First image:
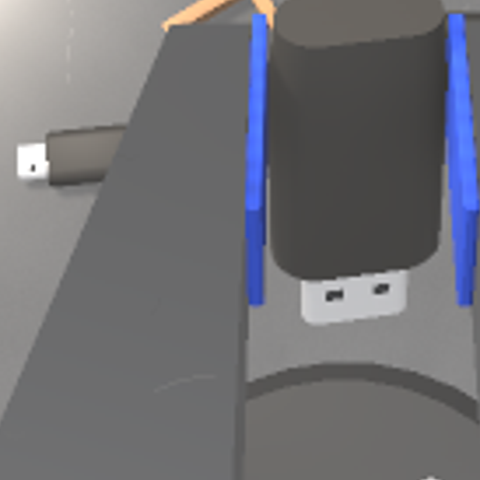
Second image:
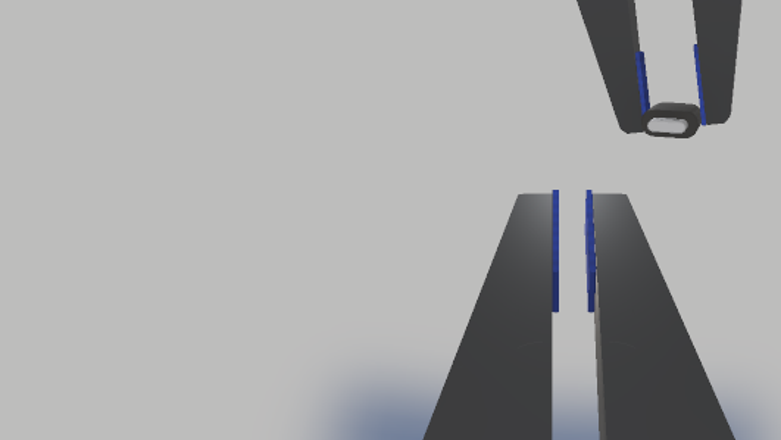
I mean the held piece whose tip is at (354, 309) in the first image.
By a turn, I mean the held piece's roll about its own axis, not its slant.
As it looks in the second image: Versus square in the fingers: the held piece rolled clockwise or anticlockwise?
clockwise
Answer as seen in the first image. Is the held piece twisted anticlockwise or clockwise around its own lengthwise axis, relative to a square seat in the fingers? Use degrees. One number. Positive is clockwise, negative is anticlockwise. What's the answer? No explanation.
-10
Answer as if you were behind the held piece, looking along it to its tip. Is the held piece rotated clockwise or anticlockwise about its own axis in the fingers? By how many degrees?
10 degrees anticlockwise
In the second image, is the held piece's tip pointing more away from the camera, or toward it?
toward
